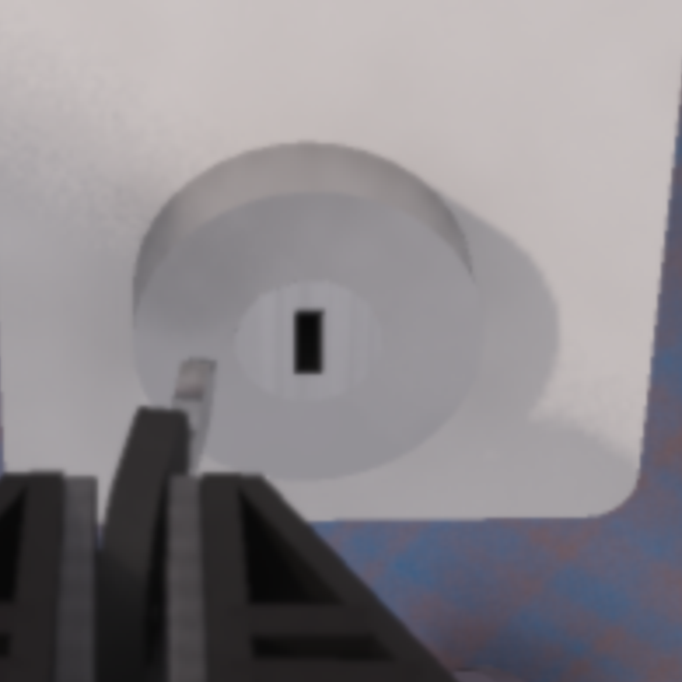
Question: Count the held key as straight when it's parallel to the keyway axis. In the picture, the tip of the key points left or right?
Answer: right
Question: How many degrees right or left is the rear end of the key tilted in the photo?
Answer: 9° left.
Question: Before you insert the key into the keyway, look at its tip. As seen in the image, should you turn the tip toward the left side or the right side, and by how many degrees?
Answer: The left side, 9 degrees
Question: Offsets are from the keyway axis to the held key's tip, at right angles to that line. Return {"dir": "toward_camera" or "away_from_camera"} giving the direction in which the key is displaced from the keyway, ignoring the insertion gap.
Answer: {"dir": "toward_camera"}
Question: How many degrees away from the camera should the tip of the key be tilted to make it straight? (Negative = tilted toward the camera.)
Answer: -9°
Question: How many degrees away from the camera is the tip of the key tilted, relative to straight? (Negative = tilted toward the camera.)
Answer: 9°
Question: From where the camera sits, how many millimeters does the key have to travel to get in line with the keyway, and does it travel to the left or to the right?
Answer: 9.2 mm, to the right
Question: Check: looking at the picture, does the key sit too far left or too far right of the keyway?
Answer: Too far left
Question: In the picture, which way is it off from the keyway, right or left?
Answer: left
